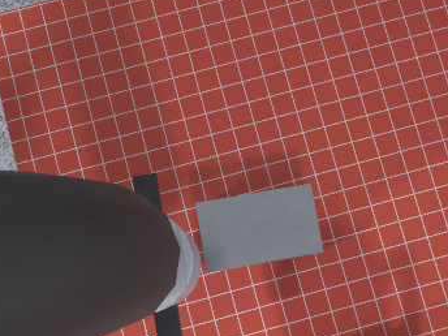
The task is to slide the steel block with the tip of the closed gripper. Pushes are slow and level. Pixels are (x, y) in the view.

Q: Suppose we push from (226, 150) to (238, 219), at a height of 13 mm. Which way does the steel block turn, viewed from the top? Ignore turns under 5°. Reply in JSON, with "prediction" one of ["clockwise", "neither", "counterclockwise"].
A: {"prediction": "counterclockwise"}

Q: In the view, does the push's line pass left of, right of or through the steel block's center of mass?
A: Left of it

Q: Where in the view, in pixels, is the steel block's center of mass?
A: (258, 229)

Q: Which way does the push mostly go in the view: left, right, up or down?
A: down
